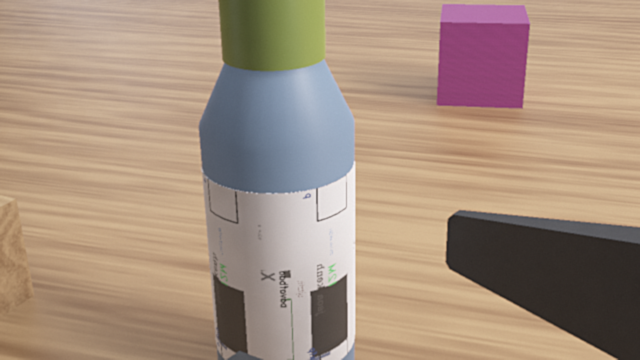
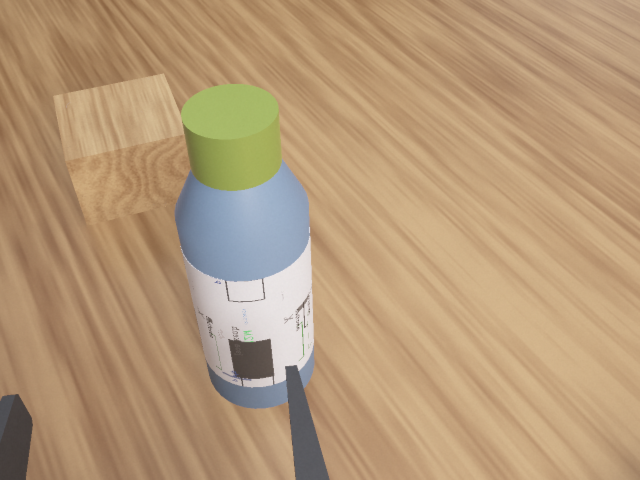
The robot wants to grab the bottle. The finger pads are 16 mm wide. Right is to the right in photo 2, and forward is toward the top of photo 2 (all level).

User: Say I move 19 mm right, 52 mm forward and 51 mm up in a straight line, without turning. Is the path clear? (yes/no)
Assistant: yes
